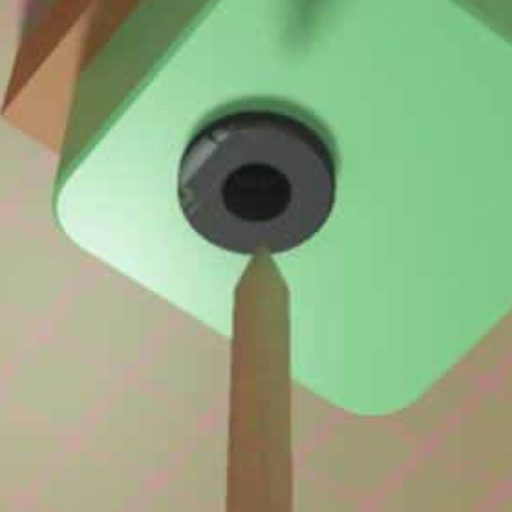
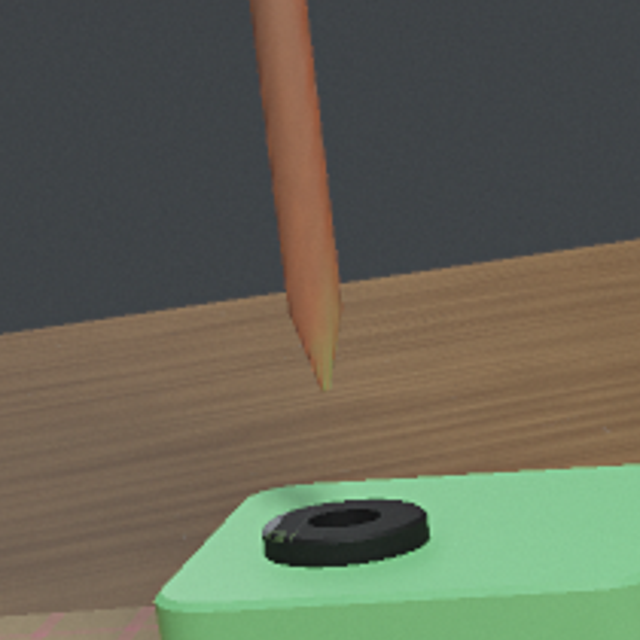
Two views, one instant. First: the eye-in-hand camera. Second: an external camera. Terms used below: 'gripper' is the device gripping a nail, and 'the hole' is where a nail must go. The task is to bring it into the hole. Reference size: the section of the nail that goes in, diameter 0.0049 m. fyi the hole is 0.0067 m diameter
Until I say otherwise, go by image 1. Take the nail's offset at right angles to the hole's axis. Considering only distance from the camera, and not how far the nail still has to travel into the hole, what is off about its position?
It is too close to the camera
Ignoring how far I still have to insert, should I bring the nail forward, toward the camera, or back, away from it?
I should bring it back.
